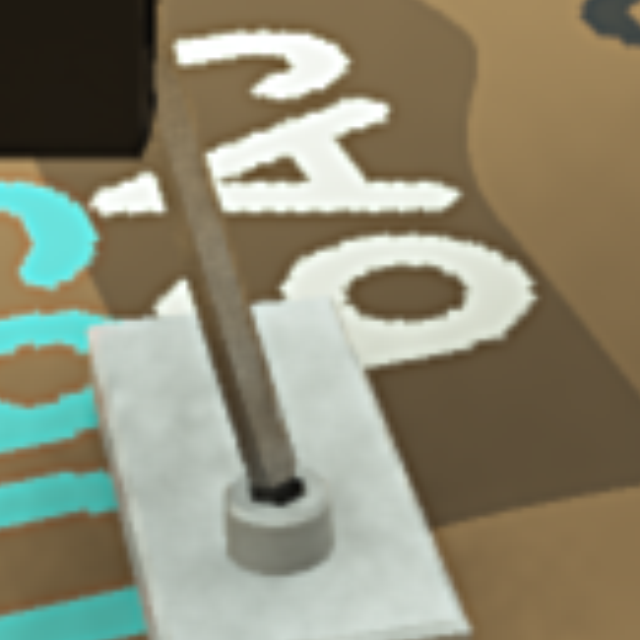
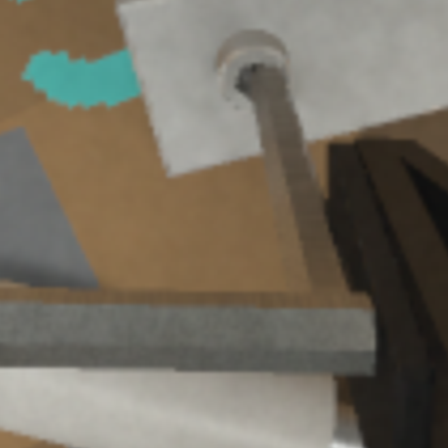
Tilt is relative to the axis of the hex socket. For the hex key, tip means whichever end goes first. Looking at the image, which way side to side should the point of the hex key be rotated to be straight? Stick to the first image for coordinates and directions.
Left
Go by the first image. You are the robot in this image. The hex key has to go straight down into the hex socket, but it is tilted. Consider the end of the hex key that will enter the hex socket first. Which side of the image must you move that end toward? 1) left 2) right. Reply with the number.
1
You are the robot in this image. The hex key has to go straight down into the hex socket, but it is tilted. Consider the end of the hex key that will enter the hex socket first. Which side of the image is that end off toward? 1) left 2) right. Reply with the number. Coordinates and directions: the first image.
2
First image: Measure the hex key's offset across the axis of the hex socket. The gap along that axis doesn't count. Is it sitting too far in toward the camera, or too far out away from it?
Too far out away from it
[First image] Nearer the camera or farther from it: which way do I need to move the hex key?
Nearer the camera.
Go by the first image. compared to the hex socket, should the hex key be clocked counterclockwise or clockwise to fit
counterclockwise
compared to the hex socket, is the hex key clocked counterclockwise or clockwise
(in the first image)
clockwise
